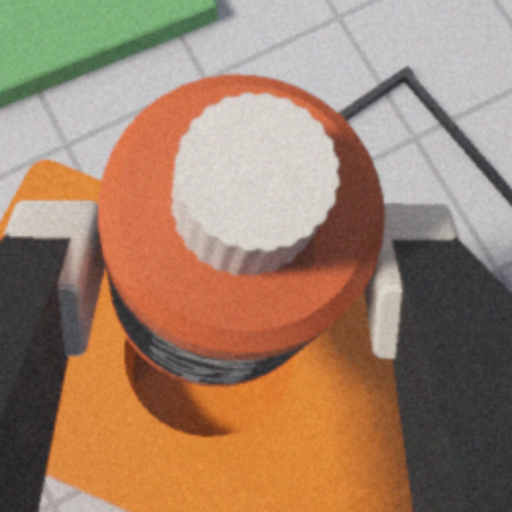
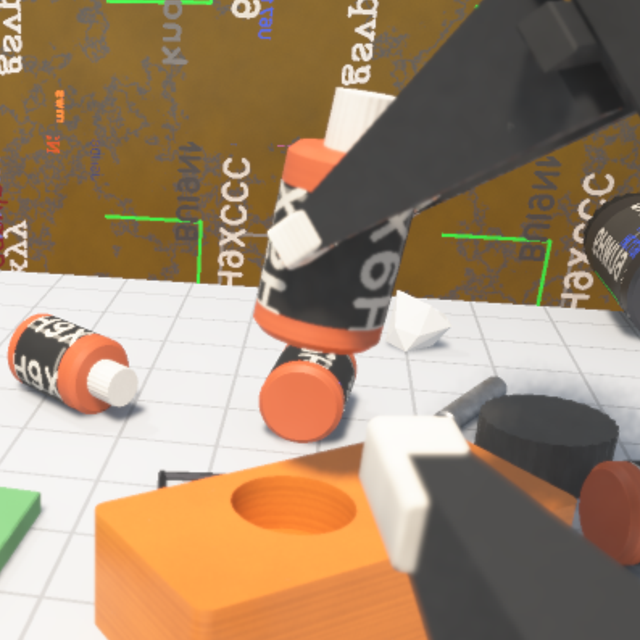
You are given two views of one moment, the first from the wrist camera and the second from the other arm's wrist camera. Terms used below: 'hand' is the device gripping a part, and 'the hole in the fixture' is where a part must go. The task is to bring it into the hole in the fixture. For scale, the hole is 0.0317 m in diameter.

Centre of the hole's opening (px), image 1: (210, 349)
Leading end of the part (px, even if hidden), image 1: (216, 282)
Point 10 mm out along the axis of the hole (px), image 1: (208, 337)
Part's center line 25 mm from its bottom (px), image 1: (231, 243)
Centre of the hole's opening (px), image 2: (293, 503)
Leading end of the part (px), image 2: (314, 334)
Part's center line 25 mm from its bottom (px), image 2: (338, 231)
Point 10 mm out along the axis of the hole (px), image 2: (296, 468)
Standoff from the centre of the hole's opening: 44.5 mm
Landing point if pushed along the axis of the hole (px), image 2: (298, 500)
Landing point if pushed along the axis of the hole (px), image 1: (224, 349)
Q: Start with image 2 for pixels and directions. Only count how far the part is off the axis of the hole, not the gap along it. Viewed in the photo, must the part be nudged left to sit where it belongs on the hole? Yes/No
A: Yes
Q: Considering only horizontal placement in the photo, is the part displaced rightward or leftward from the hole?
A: It's displaced rightward.
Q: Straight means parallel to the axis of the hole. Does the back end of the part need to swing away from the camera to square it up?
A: No
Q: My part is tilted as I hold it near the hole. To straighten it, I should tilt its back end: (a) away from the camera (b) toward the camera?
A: b
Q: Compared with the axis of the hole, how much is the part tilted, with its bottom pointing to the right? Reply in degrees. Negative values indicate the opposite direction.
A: -7.4
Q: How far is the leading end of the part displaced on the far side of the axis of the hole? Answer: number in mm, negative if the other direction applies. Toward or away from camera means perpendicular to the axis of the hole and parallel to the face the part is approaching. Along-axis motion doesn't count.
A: 2.3
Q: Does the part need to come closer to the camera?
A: Yes.
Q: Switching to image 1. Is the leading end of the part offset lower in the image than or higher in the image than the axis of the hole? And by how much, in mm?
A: 0.1 mm higher
